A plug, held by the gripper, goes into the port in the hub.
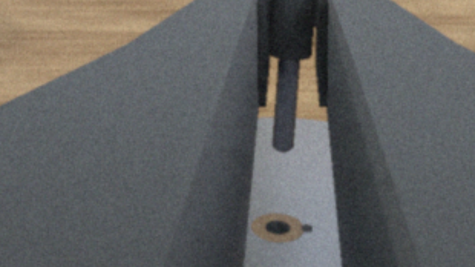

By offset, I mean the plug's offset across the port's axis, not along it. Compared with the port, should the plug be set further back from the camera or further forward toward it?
Further forward
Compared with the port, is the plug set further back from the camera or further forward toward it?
Further back
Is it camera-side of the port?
No.
